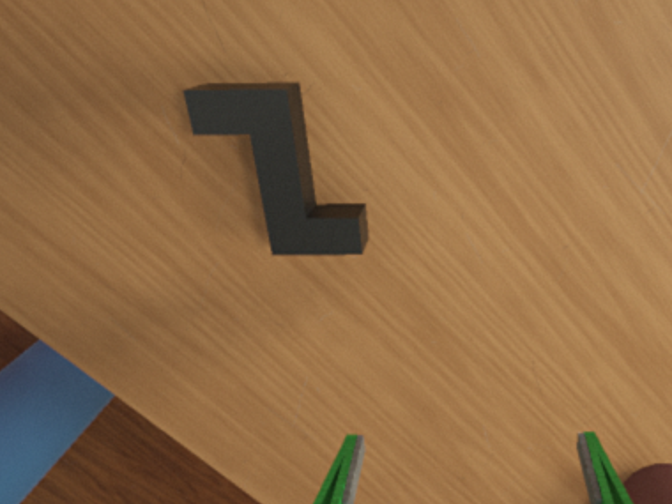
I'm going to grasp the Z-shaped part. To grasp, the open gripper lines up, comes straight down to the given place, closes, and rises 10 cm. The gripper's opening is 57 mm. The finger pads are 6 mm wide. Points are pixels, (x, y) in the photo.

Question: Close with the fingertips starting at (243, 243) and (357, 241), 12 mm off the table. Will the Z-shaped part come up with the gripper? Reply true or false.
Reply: false
